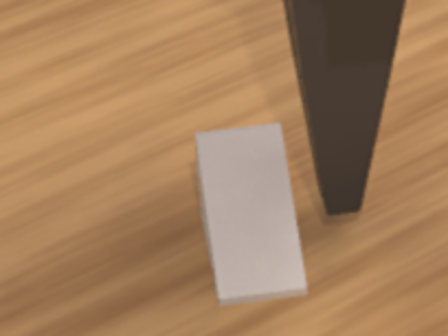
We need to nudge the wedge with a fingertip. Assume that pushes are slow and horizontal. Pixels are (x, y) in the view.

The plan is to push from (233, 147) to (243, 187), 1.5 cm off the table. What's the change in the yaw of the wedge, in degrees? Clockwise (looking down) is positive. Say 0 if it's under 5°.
0
